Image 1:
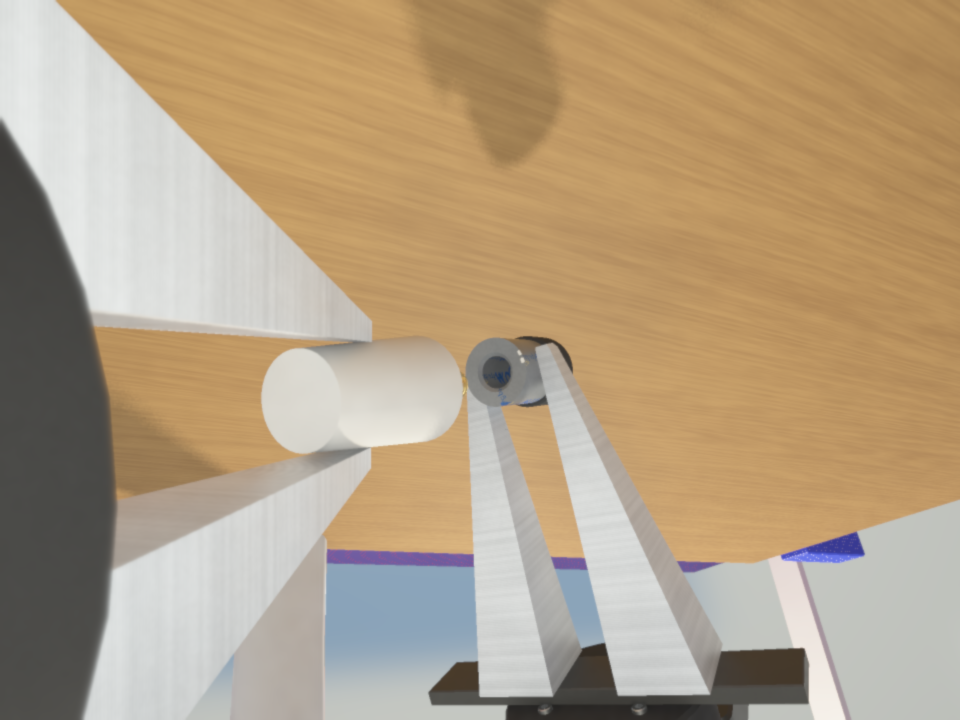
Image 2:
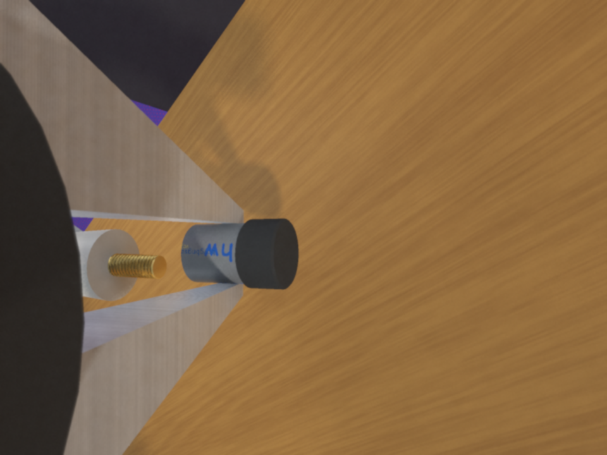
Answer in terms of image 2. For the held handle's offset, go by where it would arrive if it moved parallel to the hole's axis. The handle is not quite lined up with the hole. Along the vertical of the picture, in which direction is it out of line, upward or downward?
Downward

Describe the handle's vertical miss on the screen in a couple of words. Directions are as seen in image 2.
Too far down

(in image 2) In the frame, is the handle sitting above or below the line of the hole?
Below

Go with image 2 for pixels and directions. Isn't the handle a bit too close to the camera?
Yes

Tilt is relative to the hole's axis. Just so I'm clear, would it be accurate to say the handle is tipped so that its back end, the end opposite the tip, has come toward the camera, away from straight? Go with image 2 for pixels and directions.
Yes

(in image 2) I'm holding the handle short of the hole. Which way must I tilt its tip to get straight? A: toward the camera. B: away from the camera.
A
